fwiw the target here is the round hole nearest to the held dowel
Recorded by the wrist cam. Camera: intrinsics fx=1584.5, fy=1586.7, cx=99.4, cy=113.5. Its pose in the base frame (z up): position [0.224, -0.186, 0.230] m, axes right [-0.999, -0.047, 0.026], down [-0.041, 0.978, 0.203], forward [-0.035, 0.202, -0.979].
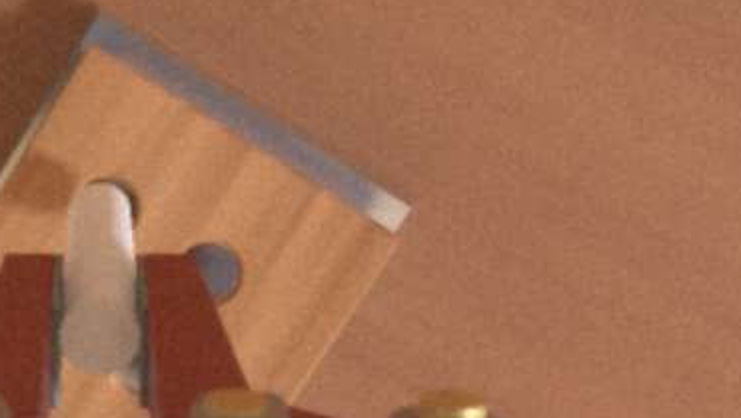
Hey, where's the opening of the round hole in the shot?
[105, 208]
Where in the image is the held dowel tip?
[99, 212]
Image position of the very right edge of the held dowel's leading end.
[129, 211]
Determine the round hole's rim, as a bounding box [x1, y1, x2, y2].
[75, 178, 135, 238]
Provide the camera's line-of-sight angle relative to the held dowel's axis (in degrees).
13
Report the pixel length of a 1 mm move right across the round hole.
7.7
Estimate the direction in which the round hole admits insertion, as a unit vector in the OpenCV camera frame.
[0.11, -0.12, 0.99]
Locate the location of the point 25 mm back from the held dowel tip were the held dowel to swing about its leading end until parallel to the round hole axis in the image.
[76, 253]
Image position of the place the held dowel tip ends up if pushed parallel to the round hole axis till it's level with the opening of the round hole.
[104, 203]
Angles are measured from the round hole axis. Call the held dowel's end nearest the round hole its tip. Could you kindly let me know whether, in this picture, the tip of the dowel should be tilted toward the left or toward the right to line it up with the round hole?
The tip should be tilted toward the right.
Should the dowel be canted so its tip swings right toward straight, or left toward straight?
Right
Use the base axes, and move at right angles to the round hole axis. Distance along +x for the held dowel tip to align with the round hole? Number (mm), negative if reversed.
0
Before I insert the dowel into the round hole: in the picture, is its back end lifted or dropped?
Dropped
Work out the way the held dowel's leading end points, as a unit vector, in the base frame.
[-0.03, 0.04, -1.00]
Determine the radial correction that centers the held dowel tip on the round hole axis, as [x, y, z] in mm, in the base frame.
[-0.1, 0.7, 0.1]
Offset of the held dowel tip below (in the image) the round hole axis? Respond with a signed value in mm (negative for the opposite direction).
-1
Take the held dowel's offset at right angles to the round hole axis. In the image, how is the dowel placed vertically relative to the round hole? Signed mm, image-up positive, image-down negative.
+1 mm
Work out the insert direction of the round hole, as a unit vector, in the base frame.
[-0.13, 0.07, -0.99]
